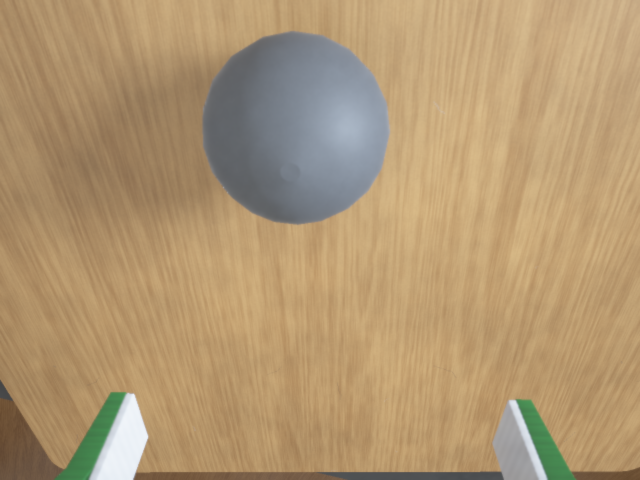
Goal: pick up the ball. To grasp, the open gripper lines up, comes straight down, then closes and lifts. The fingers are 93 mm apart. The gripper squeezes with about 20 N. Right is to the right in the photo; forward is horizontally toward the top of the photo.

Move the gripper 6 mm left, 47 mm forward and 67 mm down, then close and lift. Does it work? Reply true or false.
true
